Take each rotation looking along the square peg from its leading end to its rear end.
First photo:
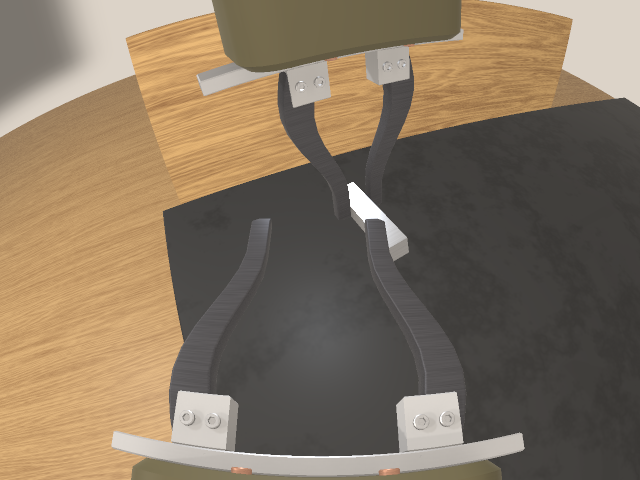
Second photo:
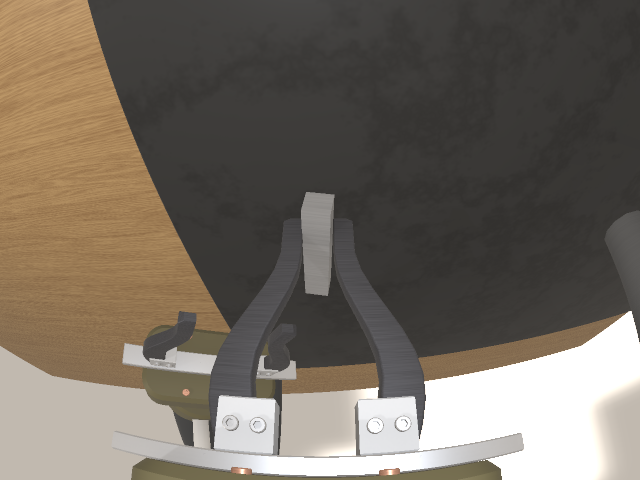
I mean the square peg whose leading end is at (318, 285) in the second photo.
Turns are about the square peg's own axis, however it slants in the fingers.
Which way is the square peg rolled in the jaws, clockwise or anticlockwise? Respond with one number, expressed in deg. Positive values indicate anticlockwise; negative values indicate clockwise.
8

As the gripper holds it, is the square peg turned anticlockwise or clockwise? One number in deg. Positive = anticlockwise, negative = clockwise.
8
